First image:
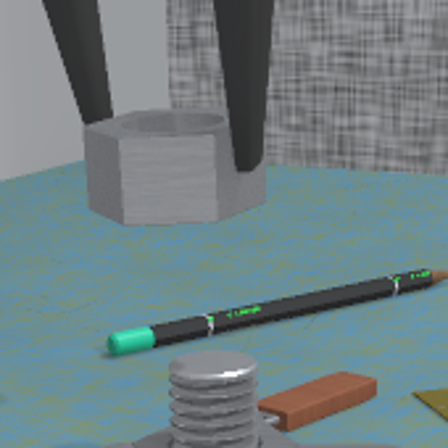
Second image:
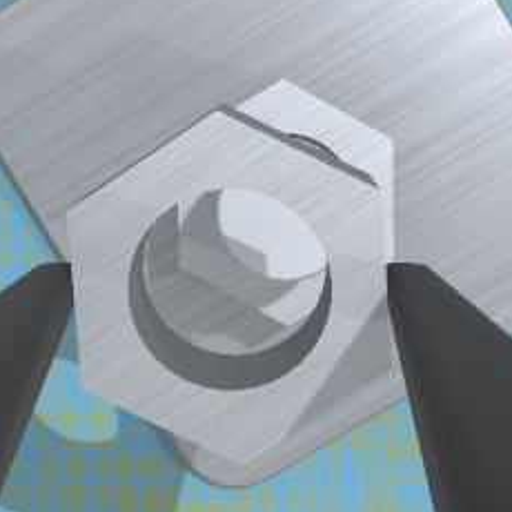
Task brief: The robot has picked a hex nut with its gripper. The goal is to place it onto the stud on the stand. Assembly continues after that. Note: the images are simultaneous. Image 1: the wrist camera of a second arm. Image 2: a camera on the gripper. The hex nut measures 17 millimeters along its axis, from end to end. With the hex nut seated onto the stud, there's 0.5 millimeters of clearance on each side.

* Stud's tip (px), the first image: (212, 362)
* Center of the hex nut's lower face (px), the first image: (177, 206)
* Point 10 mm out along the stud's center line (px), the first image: (211, 316)
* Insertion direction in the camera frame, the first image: [0.05, 0.91, 0.41]
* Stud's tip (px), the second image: (285, 213)
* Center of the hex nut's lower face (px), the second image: (234, 264)
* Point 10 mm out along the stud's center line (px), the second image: (285, 219)
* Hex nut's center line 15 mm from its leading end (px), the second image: (230, 287)
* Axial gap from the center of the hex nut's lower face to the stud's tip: 33.2 mm
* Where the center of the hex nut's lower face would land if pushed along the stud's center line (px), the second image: (242, 236)
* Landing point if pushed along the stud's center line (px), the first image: (182, 361)

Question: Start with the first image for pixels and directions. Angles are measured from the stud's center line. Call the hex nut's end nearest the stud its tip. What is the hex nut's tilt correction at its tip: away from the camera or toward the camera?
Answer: The tip needs 2° toward the camera.

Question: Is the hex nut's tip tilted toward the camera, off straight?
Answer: No.

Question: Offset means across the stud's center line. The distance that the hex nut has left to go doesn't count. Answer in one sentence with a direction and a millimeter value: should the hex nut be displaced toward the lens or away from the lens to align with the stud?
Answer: It should be displaced 1.1 mm toward the lens.

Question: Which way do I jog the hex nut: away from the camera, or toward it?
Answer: toward

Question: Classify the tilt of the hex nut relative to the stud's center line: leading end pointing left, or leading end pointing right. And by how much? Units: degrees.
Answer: Right, 1°
